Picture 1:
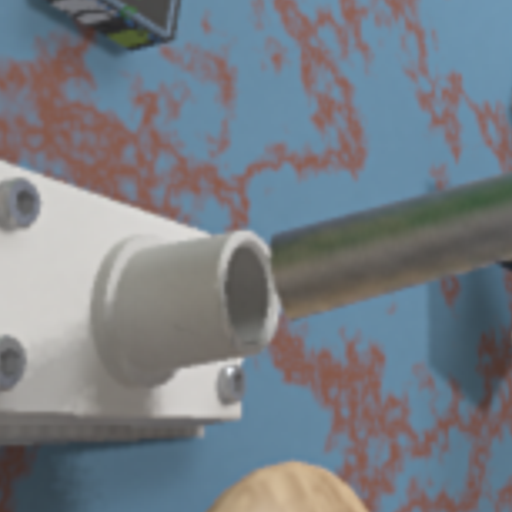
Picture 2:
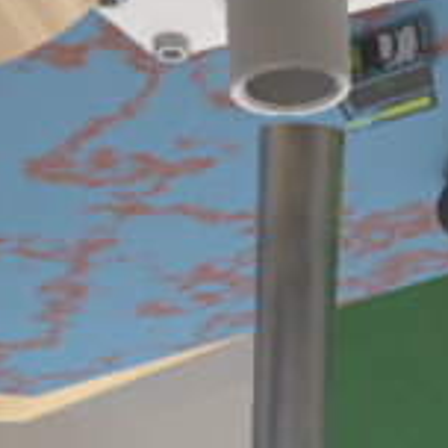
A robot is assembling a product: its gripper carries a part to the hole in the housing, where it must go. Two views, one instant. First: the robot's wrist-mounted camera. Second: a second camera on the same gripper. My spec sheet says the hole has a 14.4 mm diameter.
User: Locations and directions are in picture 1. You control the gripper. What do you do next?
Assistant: Tilt the part's rear end 5.8° toward the bottom of the picture and 10.1° toward the viewer, pivoting on its tip. Shift the part 1 mm toward the bottom of the picture and 1 mm away from the viewer. Then guide it straight in.
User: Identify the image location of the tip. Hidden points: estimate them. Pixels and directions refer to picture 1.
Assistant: [285, 276]
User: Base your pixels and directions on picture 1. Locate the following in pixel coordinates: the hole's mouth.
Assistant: [251, 291]
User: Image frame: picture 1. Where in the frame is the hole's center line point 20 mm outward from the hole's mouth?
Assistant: [382, 268]
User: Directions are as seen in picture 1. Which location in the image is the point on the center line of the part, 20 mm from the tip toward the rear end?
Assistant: [418, 239]
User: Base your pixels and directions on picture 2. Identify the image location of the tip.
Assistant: [301, 130]
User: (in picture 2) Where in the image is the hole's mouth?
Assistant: [290, 91]
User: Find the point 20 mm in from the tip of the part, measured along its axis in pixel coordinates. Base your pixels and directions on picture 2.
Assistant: [296, 265]
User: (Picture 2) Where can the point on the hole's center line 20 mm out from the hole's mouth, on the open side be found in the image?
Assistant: [296, 225]
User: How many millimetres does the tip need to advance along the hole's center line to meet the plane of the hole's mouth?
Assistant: 6 mm
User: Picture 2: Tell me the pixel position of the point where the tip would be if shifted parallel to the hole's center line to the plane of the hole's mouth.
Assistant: [300, 93]
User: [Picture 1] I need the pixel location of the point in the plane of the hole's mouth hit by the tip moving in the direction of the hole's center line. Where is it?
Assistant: [248, 283]
